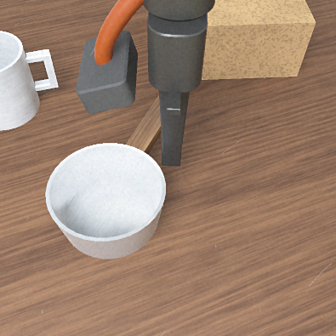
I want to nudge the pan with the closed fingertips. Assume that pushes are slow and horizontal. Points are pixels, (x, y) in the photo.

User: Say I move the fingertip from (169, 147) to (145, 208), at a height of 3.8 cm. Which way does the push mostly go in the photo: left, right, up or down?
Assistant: down

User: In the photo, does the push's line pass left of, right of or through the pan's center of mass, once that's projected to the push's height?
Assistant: Right of it

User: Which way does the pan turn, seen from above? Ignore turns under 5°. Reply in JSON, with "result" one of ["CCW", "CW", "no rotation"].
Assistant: {"result": "CW"}
